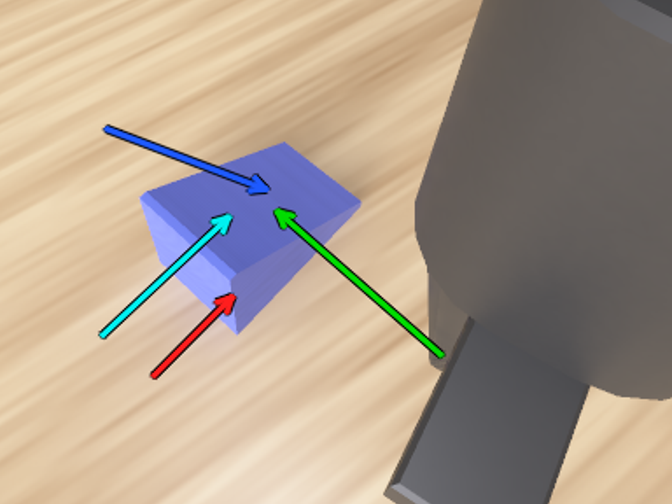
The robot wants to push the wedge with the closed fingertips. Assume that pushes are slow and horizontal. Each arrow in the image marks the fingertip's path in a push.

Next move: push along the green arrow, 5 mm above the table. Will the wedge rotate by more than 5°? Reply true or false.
true
